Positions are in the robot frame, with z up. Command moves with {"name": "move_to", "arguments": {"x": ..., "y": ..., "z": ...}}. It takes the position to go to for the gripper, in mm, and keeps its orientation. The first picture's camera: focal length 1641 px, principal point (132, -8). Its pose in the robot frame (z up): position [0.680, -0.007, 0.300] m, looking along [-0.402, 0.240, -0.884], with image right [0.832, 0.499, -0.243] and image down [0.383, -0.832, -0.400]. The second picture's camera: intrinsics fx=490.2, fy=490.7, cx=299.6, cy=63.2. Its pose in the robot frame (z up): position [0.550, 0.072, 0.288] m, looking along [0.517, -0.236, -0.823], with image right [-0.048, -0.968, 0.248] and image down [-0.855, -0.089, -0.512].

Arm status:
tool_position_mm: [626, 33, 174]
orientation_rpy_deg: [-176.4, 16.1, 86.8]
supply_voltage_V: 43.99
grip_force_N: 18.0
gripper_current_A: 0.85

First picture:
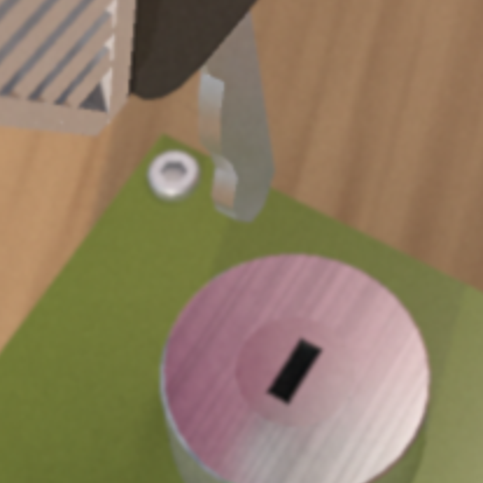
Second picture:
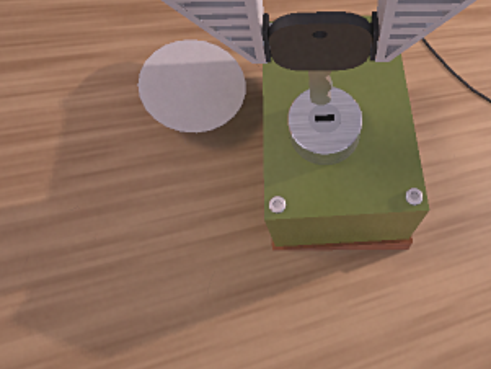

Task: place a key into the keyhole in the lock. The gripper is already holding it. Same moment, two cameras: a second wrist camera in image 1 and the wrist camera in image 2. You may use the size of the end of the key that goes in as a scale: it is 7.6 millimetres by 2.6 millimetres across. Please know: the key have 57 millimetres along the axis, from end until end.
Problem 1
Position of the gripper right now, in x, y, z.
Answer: [626, 33, 174]
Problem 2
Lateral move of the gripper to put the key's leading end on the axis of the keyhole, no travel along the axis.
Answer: {"name": "move_to", "arguments": {"x": 632, "y": 31, "z": 175}}
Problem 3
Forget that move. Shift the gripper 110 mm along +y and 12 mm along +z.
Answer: {"name": "move_to", "arguments": {"x": 626, "y": 143, "z": 186}}
